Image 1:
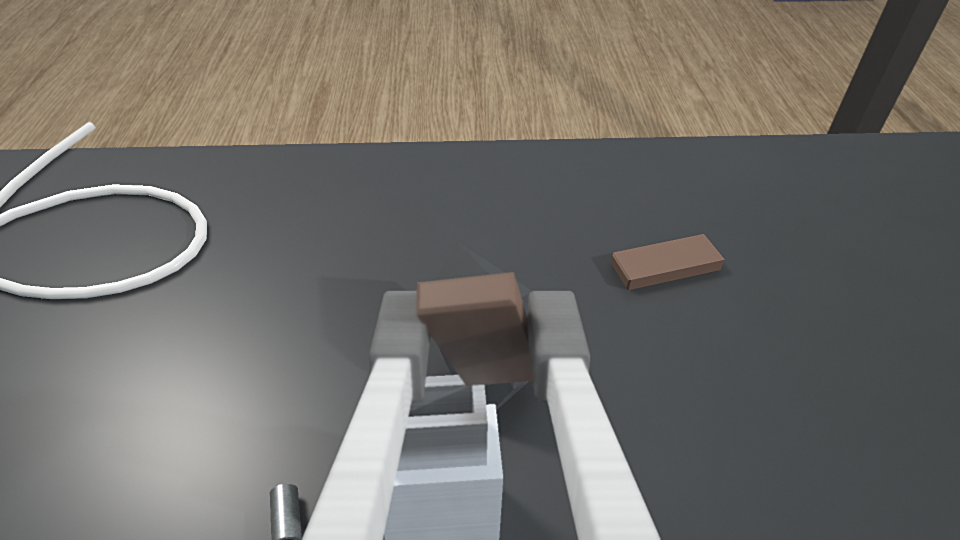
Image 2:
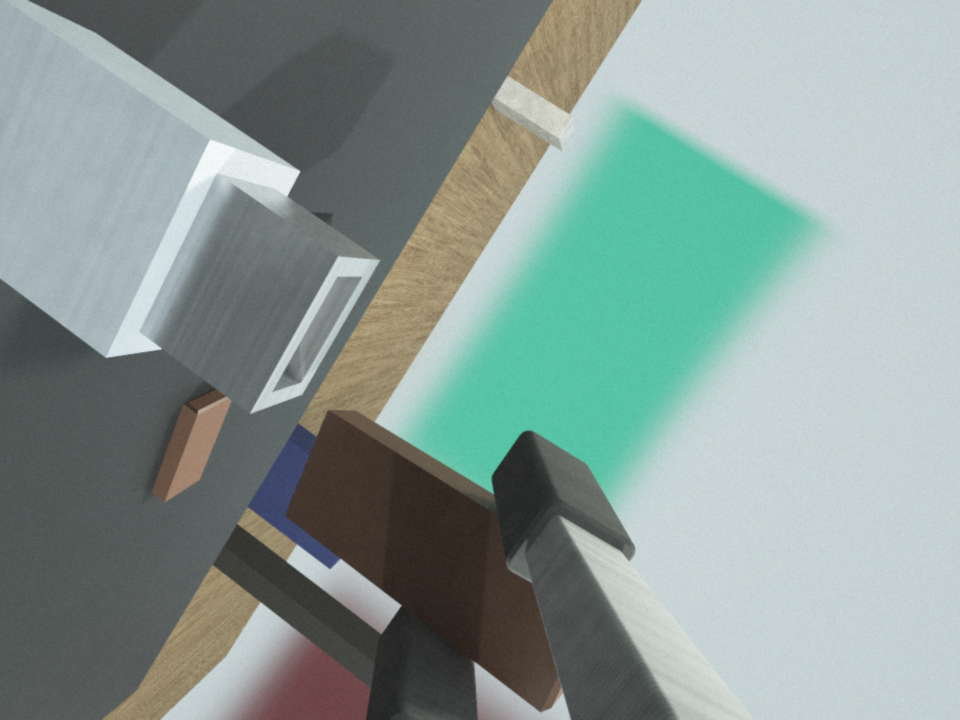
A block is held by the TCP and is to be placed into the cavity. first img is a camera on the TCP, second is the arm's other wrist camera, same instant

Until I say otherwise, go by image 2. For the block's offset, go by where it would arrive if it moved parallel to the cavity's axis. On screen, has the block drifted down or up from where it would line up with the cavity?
Down

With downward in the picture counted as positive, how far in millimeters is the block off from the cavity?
+17.9 mm

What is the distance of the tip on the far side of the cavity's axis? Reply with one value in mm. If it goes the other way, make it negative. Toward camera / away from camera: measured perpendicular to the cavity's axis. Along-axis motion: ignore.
+9.2

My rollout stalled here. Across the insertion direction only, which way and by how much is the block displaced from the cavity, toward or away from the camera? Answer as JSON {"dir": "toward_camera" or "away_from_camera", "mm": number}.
{"dir": "away_from_camera", "mm": 9.2}

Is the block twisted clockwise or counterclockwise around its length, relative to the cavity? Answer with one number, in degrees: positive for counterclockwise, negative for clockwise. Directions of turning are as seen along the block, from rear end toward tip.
-4.1

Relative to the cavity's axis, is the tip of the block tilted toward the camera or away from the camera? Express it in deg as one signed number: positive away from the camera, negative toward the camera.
+21.0

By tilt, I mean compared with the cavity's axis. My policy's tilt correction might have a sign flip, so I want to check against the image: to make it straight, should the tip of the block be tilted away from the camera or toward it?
The tip should be tilted toward the camera.
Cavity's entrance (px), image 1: (433, 400)
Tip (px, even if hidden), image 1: (502, 371)
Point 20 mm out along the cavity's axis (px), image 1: (429, 359)
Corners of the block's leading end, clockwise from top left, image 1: (469, 364), (535, 358), (536, 378), (469, 383)
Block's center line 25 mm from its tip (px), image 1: (488, 341)
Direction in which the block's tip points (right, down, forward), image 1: [0.18, 0.44, 0.88]
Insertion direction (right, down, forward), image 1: [0.00, 0.71, 0.71]
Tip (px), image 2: (317, 459)
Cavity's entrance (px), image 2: (318, 333)
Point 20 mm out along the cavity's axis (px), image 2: (410, 398)
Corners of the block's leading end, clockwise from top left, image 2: (326, 412), (346, 412), (309, 504), (287, 508)
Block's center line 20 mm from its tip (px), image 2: (400, 516)
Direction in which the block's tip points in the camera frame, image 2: [-0.81, -0.40, 0.43]
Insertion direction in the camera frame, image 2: [-0.82, -0.56, 0.11]
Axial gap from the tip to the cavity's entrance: 11.5 mm
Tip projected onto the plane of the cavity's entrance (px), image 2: (268, 423)
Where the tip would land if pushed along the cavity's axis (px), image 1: (501, 394)

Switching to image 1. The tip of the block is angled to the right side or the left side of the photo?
It is angled to the right side.

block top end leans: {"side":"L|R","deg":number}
{"side":"L","deg":10.9}
